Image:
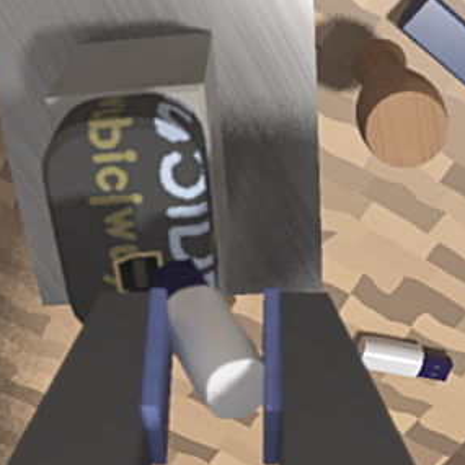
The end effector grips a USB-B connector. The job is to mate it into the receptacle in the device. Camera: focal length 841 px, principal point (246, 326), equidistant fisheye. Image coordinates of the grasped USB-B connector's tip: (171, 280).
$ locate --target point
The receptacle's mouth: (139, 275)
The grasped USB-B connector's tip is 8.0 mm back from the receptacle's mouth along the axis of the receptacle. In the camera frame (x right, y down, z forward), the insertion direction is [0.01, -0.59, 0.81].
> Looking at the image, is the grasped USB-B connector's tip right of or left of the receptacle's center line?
right
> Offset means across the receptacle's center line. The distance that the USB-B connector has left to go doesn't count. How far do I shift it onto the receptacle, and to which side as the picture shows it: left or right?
5.9 mm to the left
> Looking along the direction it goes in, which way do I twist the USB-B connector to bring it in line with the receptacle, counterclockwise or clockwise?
Twist it 4° counterclockwise.
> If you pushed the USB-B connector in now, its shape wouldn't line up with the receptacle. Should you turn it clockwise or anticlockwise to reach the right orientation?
Turn it anticlockwise.
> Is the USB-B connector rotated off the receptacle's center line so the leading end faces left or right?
left
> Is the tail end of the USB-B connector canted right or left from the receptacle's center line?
right
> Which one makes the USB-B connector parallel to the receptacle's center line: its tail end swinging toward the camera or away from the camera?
away
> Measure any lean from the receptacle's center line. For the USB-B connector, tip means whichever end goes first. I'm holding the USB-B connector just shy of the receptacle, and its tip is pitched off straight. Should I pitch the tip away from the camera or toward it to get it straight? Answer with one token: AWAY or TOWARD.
TOWARD
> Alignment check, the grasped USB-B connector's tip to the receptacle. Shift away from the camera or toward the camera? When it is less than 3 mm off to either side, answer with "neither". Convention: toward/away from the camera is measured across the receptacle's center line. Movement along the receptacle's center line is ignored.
away
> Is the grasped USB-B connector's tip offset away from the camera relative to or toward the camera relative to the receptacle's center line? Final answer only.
toward
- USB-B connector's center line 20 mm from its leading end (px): (208, 340)
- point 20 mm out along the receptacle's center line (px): (126, 339)
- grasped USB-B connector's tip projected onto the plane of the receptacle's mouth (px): (175, 256)
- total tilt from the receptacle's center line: 22°
